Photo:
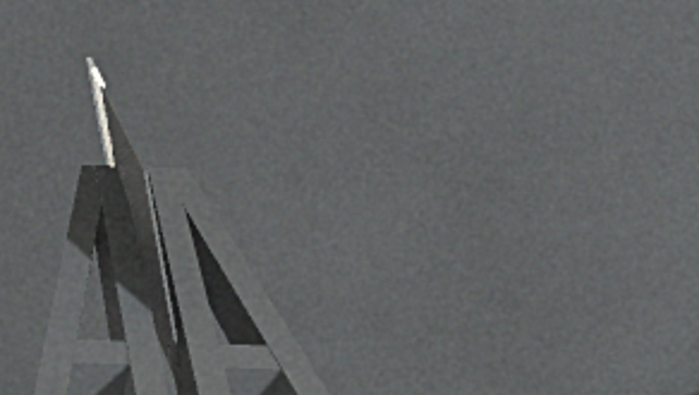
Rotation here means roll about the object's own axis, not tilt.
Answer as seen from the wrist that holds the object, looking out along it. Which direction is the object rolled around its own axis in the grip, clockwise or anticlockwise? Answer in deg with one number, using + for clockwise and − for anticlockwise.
-15
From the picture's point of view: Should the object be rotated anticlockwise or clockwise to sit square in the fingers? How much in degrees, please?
Clockwise, 15°
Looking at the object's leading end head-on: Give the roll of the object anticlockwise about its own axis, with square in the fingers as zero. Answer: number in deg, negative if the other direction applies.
-15
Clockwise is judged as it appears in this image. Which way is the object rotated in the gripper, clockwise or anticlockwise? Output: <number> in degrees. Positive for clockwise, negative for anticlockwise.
-15
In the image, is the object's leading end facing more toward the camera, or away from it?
Away
